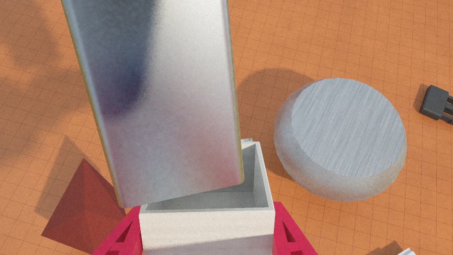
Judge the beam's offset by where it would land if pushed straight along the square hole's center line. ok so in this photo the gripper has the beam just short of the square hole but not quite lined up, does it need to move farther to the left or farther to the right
farther to the right
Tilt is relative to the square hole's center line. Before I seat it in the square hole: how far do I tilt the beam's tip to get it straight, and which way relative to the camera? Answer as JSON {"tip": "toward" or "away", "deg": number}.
{"tip": "away", "deg": 2}
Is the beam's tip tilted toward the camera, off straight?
Yes.
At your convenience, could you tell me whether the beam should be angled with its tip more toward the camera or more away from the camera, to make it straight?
Away
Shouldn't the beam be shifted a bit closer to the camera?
No
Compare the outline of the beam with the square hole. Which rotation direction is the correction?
Clockwise
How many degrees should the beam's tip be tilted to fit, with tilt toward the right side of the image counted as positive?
-6°
